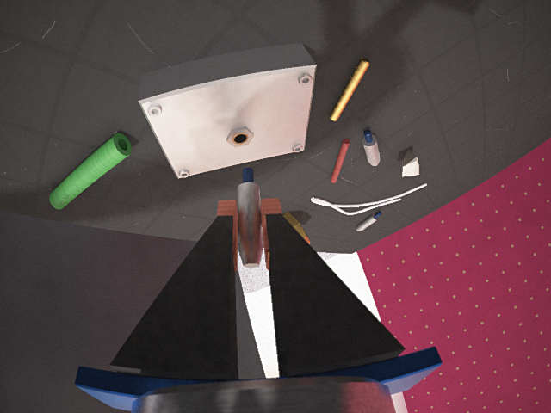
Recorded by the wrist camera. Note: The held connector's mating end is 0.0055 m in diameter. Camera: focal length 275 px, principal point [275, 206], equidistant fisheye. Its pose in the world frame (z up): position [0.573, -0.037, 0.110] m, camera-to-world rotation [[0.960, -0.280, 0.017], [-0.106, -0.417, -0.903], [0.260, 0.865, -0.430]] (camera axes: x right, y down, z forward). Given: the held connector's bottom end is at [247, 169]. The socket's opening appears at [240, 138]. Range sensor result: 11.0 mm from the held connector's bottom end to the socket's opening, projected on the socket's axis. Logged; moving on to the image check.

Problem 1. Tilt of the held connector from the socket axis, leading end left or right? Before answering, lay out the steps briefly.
Leading end at [247, 169]
30 mm back along its center line: [249, 225]
If it were straight, that would be at [262, 223]
The difference has a component of 12.6 px left
At about 2.28 px/mm, that's 12.6 / 2.28 = 5.5 mm
Its tail end leans asin(5.5 / 30) = 11° that way, so its leading end points right
Answer: right
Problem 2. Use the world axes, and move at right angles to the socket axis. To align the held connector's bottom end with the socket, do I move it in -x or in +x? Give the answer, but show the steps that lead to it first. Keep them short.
Move right ≈ 0.3 mm, along [1.00, -0.05, 0.00]
Move away from the camera ≈ -10.9 mm, along [-0.05, -1.00, 0.00]
x: 0.3 × 1.0 + -10.9 × -0.05 = 0.8 mm
Answer: +x
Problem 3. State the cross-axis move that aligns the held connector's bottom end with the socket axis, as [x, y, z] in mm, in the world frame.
[0.8, 10.9, 0.0]
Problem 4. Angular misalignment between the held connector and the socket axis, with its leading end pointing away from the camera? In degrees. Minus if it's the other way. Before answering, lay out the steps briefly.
If it were straight, the held connector would be seen about 55° from end-on
It's seen about 55° from end-on
Its tail end leans 55 - 55 = 0°
Answer: 0
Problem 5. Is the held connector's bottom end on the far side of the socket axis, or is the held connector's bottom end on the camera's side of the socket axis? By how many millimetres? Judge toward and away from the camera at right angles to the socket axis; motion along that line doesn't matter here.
10.9 mm to the far side
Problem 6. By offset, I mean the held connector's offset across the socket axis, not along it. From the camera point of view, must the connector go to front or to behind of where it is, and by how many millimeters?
To front, 10.9 mm
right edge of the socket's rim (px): [246, 137]
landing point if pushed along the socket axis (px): [243, 152]
